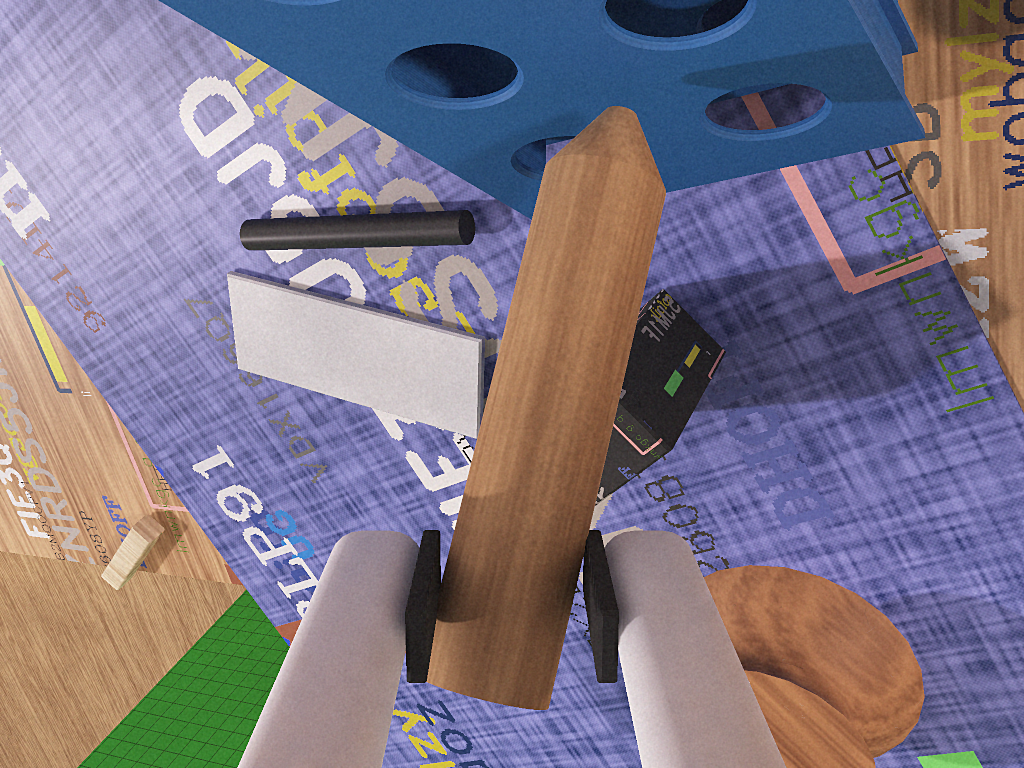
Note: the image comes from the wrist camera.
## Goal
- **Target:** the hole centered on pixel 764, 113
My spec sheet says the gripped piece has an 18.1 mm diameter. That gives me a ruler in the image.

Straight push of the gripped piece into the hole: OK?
Not yet. Tilt the gripped piece's tail end 14 deg to the right, pivoting on its tip. Shift the gripped piece 21.5 mm to the right and 15.1 mm further from the camera. Then guide it straight in.

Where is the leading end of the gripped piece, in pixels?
[621, 113]

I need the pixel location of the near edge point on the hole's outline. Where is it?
[767, 86]

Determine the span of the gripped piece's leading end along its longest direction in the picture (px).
31 px

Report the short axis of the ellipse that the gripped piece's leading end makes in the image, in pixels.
13 px

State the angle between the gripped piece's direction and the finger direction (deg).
68 deg

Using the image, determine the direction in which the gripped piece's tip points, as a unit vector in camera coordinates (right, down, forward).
[0.24, -0.96, 0.16]

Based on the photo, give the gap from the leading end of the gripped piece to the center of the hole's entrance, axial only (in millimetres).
5.2 mm

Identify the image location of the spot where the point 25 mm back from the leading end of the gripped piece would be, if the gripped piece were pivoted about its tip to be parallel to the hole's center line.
[624, 276]

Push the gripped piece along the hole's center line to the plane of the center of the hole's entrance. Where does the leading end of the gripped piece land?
[620, 80]
